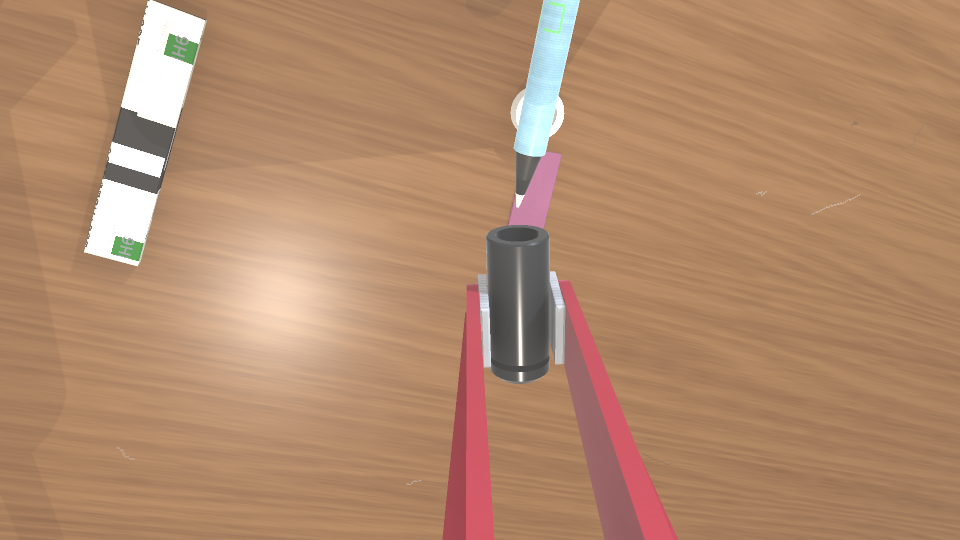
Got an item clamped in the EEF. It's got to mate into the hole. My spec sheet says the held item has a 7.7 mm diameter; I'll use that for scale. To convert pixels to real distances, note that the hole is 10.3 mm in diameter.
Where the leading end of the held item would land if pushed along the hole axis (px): [517, 217]
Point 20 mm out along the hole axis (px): [516, 149]
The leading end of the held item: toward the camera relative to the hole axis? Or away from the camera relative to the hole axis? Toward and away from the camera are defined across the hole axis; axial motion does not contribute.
Away
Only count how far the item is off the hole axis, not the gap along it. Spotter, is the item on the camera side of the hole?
No
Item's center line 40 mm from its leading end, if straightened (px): [514, 38]
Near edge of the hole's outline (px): [517, 241]
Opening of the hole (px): [517, 234]
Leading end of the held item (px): [517, 207]
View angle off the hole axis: 71°
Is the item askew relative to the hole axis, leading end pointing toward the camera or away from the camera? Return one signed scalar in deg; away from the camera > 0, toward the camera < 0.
5
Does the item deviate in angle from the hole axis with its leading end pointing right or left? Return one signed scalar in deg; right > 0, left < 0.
-12
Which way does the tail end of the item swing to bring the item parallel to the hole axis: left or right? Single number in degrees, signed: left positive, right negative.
12
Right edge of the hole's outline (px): [539, 233]
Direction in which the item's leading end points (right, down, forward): [-0.17, 0.87, 0.46]
